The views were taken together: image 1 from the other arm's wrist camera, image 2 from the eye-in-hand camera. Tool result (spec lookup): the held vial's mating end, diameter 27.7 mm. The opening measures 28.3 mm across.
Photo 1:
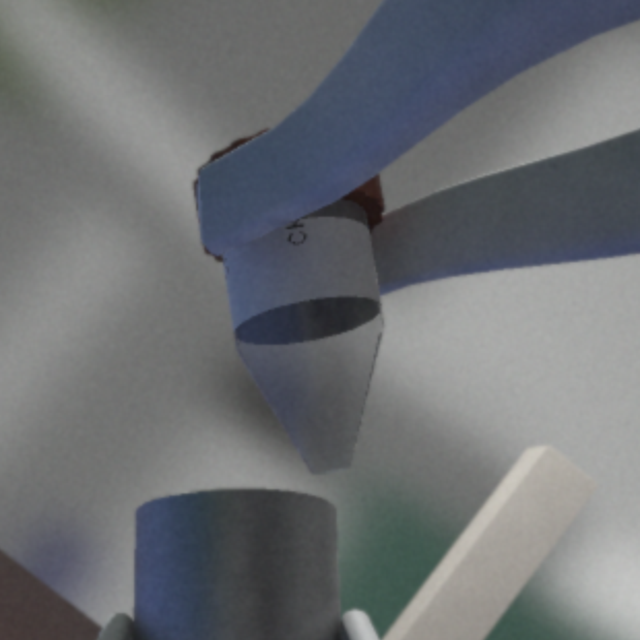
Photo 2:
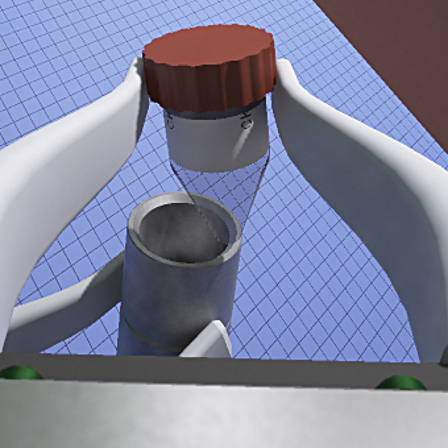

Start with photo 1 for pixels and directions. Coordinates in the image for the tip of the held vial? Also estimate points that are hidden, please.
(331, 471)
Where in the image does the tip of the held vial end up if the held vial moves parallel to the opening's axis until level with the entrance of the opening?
(332, 511)
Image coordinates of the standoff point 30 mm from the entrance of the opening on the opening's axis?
(234, 356)
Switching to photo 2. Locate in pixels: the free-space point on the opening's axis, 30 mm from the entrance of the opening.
(194, 136)
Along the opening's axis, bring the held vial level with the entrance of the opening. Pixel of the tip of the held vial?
(225, 258)
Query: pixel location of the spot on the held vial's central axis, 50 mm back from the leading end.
(210, 69)
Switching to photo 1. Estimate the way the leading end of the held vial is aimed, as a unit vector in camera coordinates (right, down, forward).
[0.15, 0.99, -0.08]
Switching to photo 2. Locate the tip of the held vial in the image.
(228, 235)
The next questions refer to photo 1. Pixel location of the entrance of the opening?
(235, 511)
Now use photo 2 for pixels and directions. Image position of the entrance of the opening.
(185, 225)
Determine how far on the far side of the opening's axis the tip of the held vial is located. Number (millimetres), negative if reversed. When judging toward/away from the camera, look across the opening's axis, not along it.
-11.8
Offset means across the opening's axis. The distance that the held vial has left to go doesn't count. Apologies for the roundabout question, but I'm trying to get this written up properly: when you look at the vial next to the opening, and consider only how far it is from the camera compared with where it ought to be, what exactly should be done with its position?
Move it farther from the camera
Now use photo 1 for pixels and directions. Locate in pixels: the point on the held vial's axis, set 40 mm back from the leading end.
(297, 261)
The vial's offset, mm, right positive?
17.5 mm
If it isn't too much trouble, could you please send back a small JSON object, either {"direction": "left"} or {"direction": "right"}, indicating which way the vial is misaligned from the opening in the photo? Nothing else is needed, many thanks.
{"direction": "right"}
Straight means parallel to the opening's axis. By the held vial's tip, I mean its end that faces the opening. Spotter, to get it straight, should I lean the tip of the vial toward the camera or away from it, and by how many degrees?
Toward the camera, 9°
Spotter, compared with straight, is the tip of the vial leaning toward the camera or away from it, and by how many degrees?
Away from the camera, 9°
